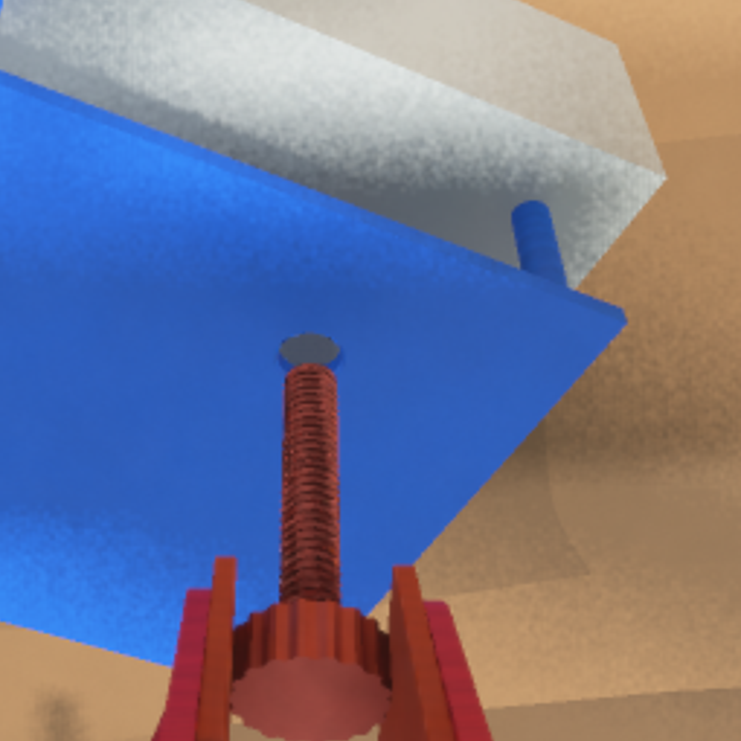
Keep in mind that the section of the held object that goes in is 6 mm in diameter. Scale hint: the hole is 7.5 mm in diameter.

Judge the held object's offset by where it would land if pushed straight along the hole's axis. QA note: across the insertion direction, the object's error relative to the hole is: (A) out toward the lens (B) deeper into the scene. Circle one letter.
A
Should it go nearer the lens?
No
